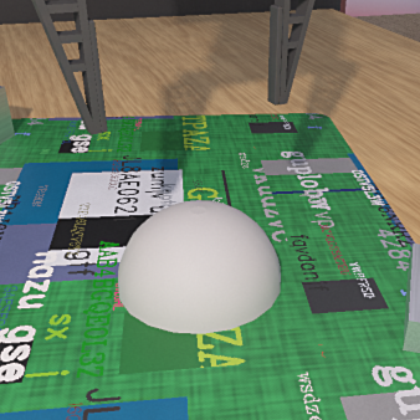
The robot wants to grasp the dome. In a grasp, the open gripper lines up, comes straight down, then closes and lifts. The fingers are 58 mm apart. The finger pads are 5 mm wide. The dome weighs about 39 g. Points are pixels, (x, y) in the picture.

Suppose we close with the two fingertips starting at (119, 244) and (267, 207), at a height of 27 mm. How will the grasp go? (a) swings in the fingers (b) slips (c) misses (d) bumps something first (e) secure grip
b
